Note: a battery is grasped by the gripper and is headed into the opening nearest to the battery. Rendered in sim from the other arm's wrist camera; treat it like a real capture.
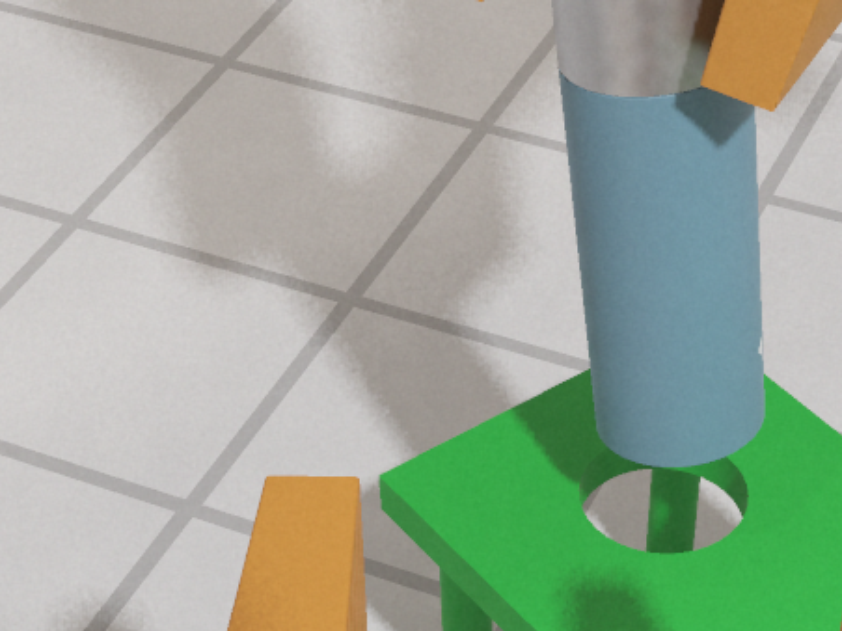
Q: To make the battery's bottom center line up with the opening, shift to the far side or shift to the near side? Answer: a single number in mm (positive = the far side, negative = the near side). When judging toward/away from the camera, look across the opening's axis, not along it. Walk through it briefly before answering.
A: Bottom at (680,419), opening at (663,492)
Gap along the axis ≈ 11.0 mm
Pushed straight in, it lands at (672,512)
Its miss has a component of 19.0 px to the near side
Scale that way ≈ 7.82 px/mm
Offset = 19.0 / 7.82 = 2.4 mm
Final answer: 2.4
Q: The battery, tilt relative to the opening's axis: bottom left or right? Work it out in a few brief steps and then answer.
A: Bottom at (680,419)
30 mm back along its center line: (657,89)
If it were straight, that would be at (706,110)
The difference has a component of 51.3 px left
At about 13.63 px/mm, that's 51.3 / 13.63 = 3.8 mm
Its upper end leans asin(3.8 / 30) = 7° that way, so its bottom points right
Final answer: Right
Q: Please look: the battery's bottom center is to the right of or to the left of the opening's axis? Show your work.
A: Bottom at (680,419), opening at (663,492)
Gap along the axis ≈ 11.0 mm
Pushed straight in, it lands at (672,512)
Its miss has a component of 10.3 px right
Scale that way ≈ 11.17 px/mm
Offset = 10.3 / 11.17 = 0.9 mm
Final answer: Right
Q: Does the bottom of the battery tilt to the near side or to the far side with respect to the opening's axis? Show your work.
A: Bottom at (680,419)
30 mm back along its center line: (657,89)
If it were straight, that would be at (706,110)
The difference has a component of 23.3 px to the far side
At about 7.77 px/mm, that's 23.3 / 7.77 = 3.0 mm
Its upper end leans asin(3.0 / 30) = 6° that way, so its bottom points to the near side
Final answer: Near side
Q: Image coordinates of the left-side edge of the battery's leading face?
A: (596,422)
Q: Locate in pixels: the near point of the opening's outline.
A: (658,553)
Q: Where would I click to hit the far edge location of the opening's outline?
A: (668,435)
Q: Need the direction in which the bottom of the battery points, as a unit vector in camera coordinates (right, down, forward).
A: [0.12, 0.71, 0.69]
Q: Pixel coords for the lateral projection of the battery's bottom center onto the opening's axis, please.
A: (670,399)
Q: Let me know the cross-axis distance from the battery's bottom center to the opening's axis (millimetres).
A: 2.6 mm
